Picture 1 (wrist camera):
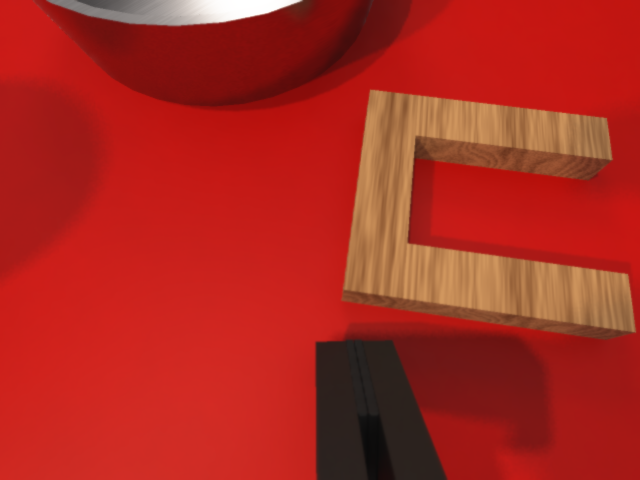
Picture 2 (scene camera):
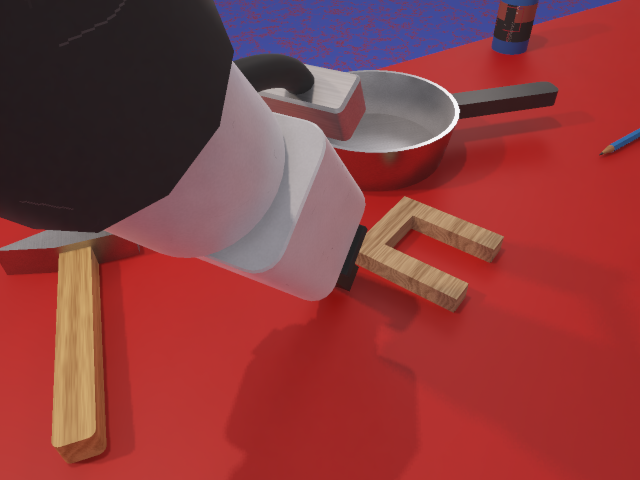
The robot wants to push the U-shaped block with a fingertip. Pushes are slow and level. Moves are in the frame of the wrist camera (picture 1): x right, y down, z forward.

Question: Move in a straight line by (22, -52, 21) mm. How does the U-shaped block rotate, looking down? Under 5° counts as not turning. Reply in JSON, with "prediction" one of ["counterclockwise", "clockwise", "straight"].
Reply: {"prediction": "clockwise"}
